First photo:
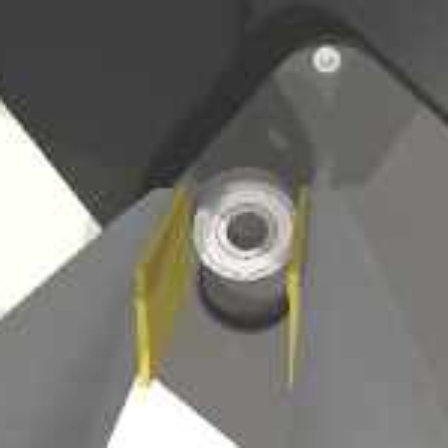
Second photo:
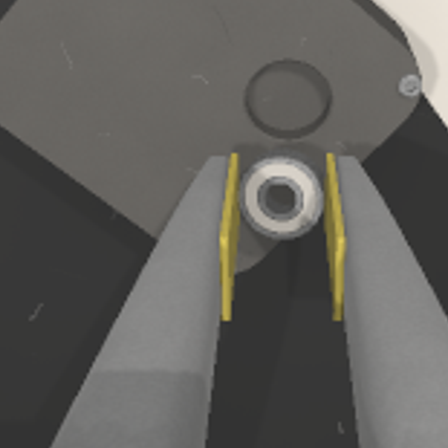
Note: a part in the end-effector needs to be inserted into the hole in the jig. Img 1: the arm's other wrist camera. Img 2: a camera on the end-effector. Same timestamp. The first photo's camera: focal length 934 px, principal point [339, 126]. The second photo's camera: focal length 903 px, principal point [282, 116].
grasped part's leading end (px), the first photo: [245, 217]
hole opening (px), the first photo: [247, 283]
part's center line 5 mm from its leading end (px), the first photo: [246, 228]
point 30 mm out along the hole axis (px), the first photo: [228, 347]
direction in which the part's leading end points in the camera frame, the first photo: [-0.16, -0.32, 0.94]
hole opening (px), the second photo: [288, 102]
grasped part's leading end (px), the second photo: [284, 189]
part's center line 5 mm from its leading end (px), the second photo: [281, 197]
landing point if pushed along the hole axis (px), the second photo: [284, 166]
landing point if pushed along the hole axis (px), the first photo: [251, 201]
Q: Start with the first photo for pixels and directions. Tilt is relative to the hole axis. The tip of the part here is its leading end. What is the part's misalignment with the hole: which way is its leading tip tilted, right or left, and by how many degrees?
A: Left, 12 degrees
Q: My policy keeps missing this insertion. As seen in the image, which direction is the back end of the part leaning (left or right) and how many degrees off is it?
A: Right, 12 degrees
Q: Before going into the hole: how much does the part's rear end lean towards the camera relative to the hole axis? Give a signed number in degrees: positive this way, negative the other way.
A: -5
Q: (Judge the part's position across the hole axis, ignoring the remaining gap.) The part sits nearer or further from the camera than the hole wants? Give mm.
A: Nearer, 15.7 mm.
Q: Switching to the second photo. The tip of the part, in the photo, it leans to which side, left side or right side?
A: right
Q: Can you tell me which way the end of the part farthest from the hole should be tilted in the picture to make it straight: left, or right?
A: Right
